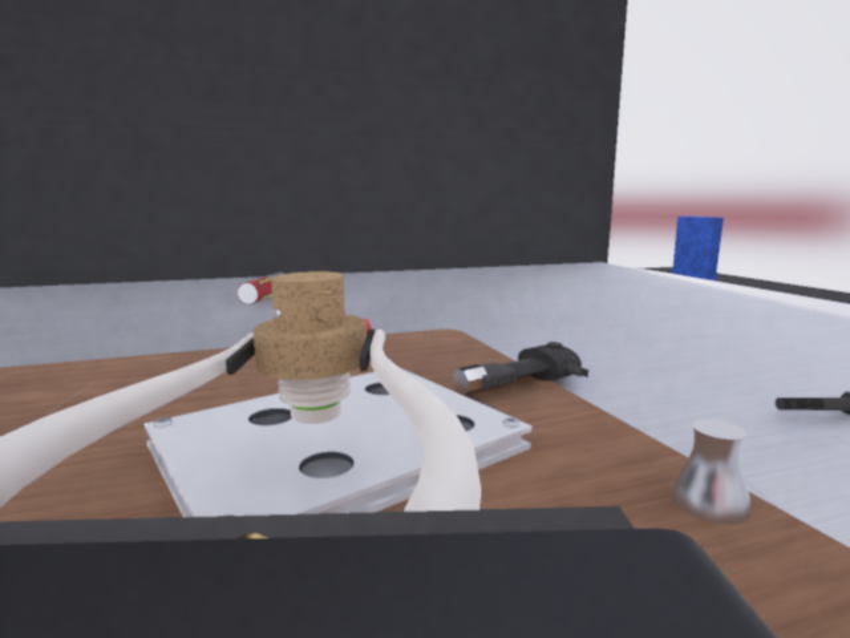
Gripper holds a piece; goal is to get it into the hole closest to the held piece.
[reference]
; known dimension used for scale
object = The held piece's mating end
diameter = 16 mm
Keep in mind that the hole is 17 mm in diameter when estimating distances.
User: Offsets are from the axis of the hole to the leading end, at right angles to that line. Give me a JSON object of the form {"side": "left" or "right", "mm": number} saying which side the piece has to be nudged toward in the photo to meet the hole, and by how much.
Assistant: {"side": "right", "mm": 2.4}
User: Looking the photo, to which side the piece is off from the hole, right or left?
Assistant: Left
